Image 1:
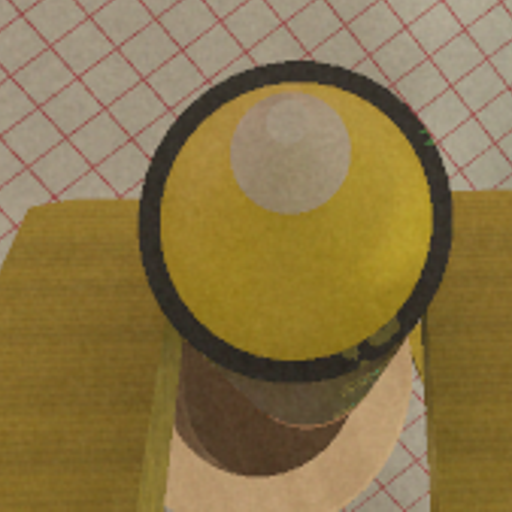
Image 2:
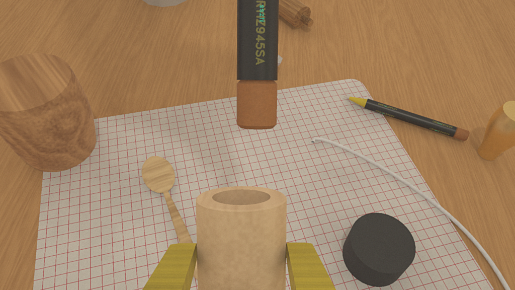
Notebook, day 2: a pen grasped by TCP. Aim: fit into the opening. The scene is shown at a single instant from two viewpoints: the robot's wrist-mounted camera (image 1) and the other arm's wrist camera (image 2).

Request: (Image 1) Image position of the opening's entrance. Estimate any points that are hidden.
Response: [260, 373]

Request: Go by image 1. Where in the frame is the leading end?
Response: [308, 352]

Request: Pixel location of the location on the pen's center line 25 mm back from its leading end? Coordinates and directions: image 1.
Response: [306, 335]

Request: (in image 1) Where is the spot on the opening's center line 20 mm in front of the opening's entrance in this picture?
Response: [249, 360]

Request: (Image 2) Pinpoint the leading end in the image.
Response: [256, 127]

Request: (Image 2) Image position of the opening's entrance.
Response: [241, 196]

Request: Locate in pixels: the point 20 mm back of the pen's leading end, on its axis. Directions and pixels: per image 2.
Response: [257, 52]

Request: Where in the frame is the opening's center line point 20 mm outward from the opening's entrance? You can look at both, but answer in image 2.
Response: [241, 126]

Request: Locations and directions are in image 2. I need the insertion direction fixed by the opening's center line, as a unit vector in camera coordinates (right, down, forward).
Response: [0.00, 0.99, 0.14]

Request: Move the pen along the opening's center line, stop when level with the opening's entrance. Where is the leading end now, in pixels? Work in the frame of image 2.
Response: [256, 197]

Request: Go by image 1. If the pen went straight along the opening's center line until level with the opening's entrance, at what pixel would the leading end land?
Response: [313, 366]

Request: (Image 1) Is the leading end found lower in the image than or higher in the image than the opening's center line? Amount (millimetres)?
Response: 0.6 mm higher

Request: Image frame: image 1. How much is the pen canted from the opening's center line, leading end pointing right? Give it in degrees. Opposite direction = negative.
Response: -1

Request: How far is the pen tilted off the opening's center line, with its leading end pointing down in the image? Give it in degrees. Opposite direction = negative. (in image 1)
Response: -1

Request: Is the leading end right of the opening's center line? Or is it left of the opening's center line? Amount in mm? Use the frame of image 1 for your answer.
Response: 4.5 mm right

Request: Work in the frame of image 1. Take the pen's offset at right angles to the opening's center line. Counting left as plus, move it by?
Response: 4.5 mm

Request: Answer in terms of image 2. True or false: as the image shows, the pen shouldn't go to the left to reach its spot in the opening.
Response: False

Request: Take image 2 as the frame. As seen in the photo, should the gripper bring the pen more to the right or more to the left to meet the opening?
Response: It should bring it more to the left.
